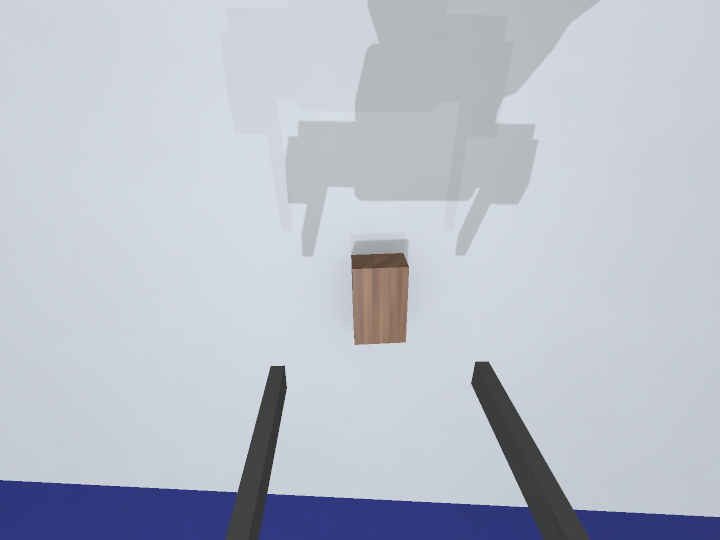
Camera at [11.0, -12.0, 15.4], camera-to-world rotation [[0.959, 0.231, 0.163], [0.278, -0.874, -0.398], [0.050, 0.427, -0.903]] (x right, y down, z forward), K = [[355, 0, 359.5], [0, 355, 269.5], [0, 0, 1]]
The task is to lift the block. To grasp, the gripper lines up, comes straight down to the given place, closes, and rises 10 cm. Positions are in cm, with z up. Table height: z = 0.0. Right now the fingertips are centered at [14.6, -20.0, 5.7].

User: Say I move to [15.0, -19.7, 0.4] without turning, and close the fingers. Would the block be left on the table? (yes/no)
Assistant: no

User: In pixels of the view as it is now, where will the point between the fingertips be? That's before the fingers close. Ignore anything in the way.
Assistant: [379, 294]

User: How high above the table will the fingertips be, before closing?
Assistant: 0.4 cm

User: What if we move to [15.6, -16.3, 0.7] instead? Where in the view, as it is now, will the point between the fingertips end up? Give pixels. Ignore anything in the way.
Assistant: [414, 237]

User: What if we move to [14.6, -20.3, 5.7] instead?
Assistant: [377, 380]
